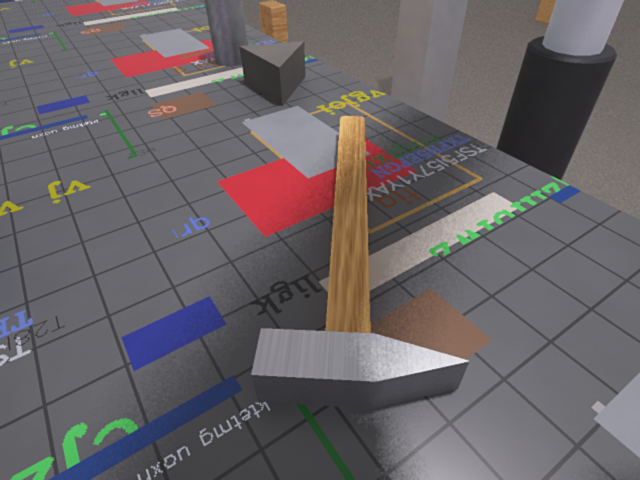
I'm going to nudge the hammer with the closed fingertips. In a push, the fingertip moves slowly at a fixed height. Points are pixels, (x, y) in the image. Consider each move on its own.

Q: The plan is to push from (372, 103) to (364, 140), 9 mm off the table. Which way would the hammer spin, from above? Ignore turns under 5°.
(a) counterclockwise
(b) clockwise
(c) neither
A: c

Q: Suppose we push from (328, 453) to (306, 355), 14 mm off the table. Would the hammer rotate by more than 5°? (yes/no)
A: yes

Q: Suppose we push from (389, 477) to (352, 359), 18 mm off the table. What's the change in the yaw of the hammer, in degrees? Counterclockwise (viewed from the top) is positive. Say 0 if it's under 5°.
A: 0

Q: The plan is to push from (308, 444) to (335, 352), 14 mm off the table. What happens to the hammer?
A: It slides along with almost no turn.

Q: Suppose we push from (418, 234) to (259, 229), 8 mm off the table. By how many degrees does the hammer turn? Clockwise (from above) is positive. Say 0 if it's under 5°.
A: -42

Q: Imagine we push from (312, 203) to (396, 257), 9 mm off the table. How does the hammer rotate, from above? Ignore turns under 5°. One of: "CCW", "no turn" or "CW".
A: CW

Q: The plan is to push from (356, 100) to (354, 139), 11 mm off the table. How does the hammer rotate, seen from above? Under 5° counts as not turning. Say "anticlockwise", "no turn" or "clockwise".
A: no turn

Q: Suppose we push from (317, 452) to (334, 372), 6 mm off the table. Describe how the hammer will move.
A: It slides along with almost no turn.
